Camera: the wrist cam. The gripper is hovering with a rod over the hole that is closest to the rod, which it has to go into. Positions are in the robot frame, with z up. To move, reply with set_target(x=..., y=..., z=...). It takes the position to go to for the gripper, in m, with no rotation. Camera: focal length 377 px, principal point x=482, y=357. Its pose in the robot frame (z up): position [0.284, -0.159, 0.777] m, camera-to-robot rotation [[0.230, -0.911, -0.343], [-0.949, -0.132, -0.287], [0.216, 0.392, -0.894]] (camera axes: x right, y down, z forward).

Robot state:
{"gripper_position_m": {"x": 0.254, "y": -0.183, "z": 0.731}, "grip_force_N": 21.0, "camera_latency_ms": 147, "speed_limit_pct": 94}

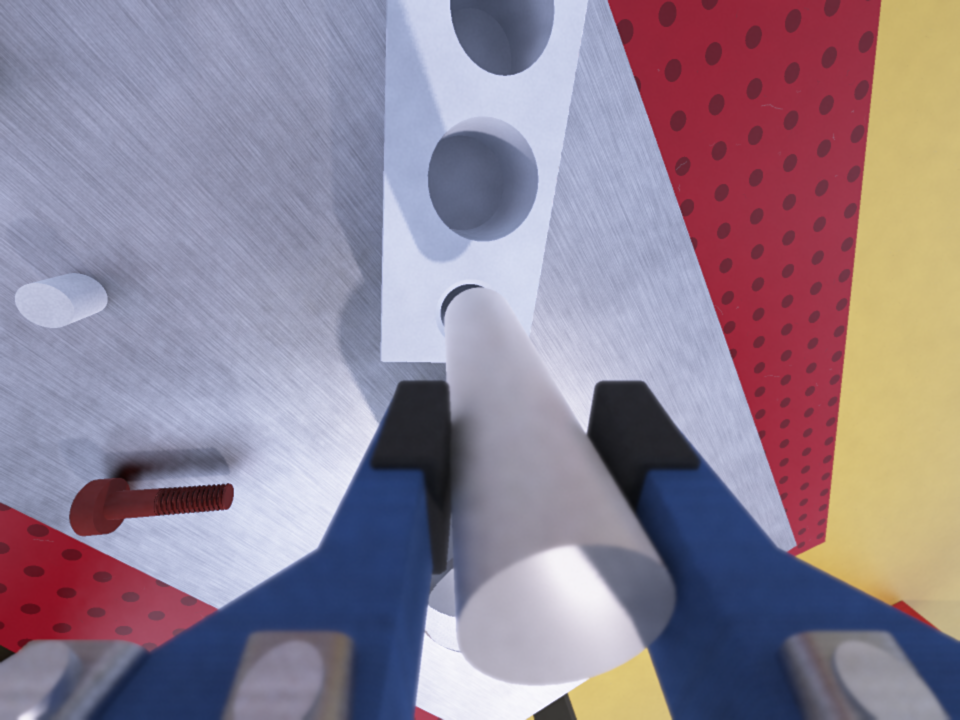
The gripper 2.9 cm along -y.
set_target(x=0.254, y=-0.212, z=0.731)

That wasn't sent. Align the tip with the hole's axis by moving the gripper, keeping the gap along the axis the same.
set_target(x=0.250, y=-0.185, z=0.731)
